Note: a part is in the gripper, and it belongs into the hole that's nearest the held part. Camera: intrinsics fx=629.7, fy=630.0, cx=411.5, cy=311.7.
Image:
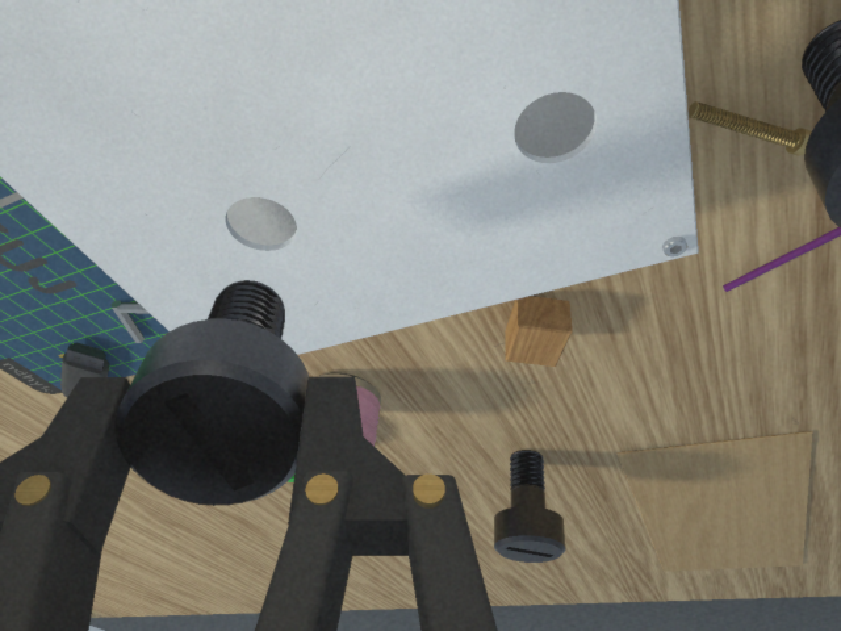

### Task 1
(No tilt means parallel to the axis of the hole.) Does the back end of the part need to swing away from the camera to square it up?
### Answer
Yes
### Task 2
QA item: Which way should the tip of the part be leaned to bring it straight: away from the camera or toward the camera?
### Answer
The tip should be leaned 20° toward the camera.
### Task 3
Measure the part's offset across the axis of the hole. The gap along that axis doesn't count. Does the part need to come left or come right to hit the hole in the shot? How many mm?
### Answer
Left, 1.9 mm
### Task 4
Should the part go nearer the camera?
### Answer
Yes
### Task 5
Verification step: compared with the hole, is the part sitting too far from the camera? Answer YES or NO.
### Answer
YES
